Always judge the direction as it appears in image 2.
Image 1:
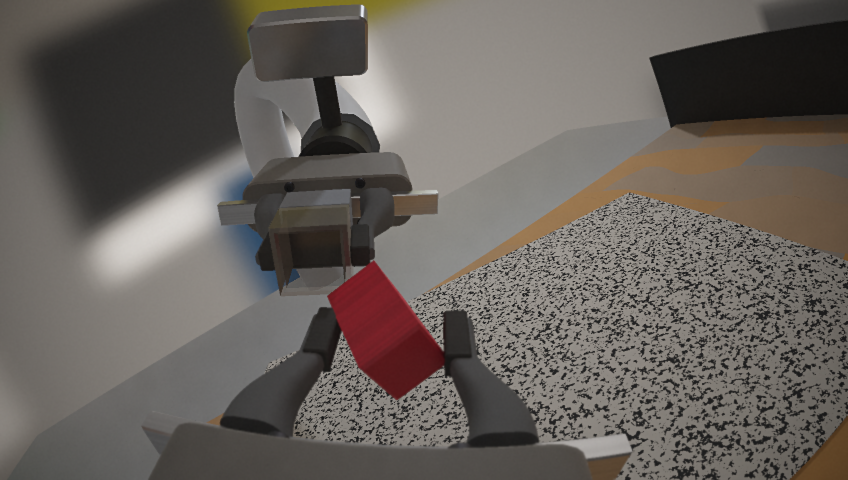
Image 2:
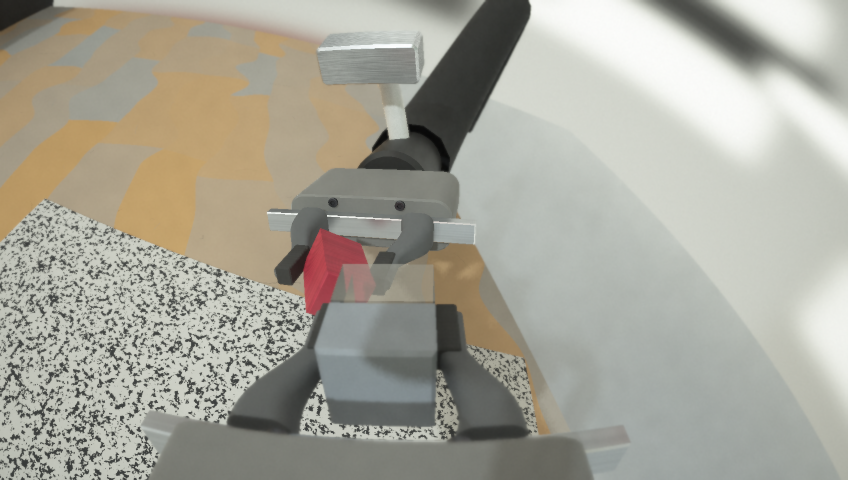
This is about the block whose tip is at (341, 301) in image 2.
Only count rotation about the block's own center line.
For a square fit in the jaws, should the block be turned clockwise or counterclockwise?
Counterclockwise
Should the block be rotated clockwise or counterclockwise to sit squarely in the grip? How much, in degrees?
Counterclockwise, 30°
